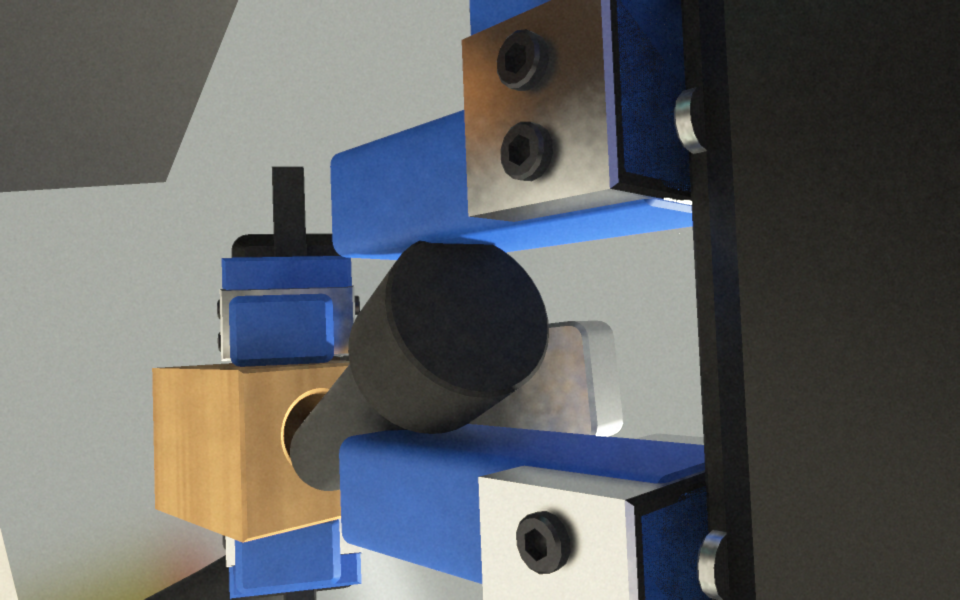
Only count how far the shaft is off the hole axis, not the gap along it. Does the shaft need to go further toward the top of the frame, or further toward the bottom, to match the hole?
Further toward the top
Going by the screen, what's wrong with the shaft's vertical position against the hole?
It's low
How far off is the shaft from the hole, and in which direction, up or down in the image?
3 mm down
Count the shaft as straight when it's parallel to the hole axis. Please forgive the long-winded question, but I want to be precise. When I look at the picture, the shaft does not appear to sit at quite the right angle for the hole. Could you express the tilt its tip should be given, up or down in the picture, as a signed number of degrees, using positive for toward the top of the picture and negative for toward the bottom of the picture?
+17°
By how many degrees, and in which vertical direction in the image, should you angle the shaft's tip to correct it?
17° up
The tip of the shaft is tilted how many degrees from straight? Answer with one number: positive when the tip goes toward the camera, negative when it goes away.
-21°
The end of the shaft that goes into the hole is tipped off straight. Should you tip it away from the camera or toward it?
toward
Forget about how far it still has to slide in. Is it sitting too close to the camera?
Yes
